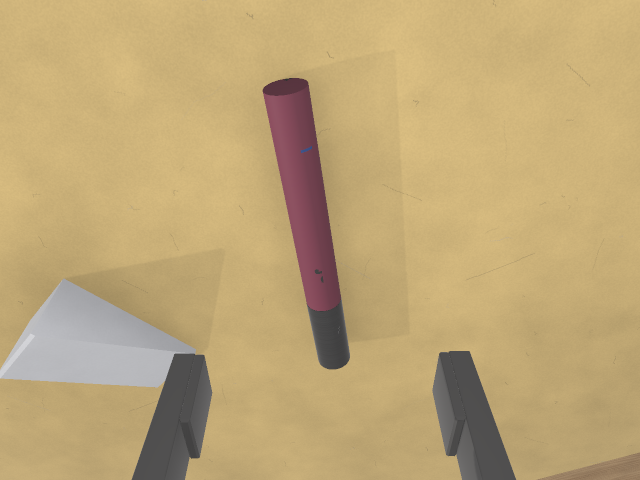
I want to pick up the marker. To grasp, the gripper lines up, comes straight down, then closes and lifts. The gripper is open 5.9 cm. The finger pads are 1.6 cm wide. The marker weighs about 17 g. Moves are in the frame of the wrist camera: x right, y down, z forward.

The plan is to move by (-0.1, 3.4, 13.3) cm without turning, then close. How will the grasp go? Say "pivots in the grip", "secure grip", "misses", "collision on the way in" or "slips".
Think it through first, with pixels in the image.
Open fingertips: (261, 373) and (376, 372)
Their height above the table: 0.9 cm
Way in: clear.
Between the pads: nothing. They close 0.3 cm to the side of it.
Answer: misses

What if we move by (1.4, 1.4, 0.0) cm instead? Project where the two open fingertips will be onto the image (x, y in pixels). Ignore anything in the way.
(261, 427) and (488, 425)

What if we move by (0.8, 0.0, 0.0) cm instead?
(241, 373) and (467, 371)

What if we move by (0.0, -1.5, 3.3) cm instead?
(230, 301) and (412, 299)

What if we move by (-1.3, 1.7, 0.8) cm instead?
(167, 428) and (381, 426)
